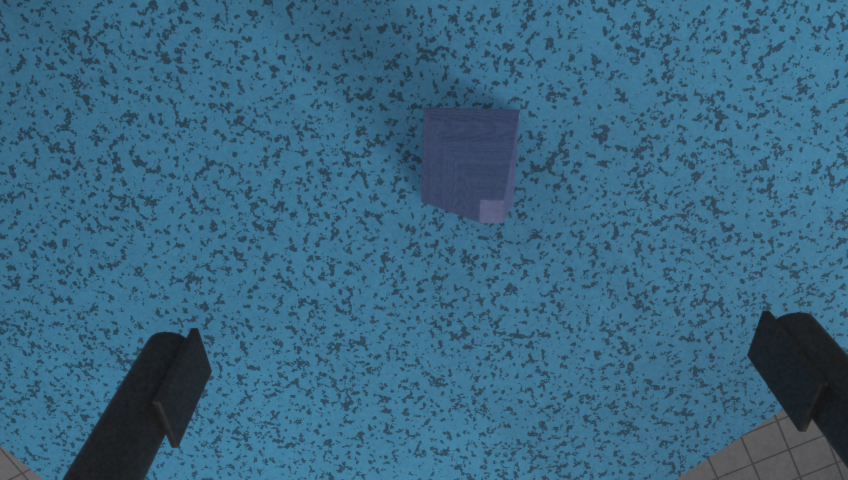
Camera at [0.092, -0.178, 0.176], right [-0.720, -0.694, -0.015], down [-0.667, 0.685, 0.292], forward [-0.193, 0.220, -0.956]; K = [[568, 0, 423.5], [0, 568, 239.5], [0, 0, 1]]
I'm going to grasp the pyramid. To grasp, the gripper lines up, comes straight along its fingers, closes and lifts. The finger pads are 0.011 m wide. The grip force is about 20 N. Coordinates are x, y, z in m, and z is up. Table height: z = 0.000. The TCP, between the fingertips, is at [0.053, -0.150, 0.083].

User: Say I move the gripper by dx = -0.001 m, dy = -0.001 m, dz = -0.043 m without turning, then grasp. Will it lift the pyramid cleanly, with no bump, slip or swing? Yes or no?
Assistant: No

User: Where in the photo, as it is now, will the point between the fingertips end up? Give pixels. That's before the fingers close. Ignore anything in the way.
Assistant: [469, 263]

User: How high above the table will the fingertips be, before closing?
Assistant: 0.040 m
